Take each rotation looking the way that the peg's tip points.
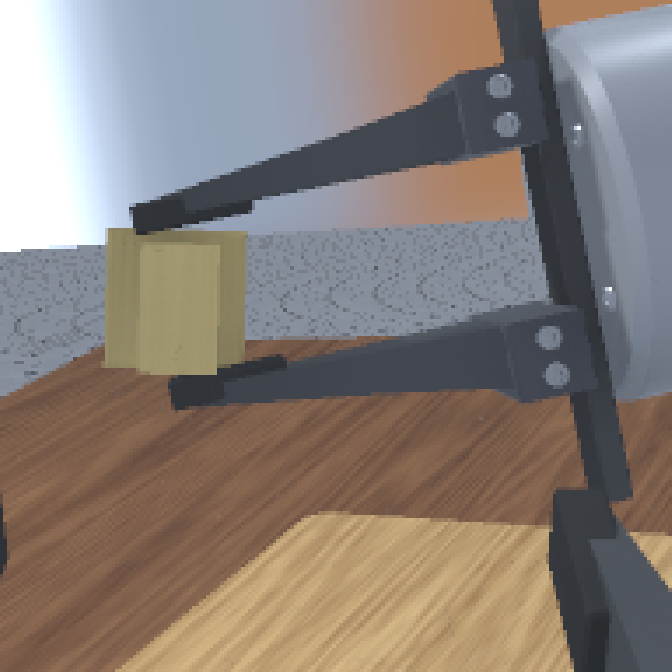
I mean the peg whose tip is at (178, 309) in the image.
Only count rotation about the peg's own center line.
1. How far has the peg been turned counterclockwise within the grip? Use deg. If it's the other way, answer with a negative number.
14
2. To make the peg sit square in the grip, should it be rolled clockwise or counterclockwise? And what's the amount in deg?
clockwise, 14 deg
